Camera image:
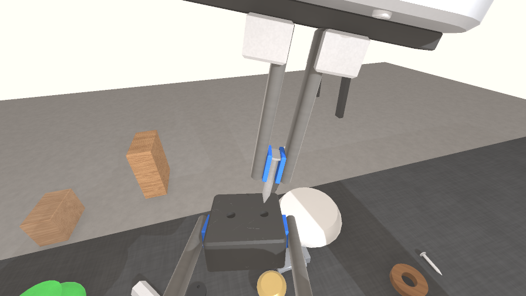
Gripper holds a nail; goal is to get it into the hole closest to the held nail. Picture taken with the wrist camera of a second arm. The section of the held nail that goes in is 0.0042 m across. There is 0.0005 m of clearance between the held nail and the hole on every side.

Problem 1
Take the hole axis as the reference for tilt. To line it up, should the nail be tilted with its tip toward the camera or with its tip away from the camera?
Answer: Tilt it 5° with its tip toward the camera.
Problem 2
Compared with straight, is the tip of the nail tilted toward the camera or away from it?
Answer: The tip is tilted 5° away from the camera.
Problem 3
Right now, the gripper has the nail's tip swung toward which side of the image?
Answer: Left
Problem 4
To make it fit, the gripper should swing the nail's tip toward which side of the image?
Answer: Right
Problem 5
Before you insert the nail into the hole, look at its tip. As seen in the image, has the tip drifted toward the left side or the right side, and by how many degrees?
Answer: The left side, 10 degrees
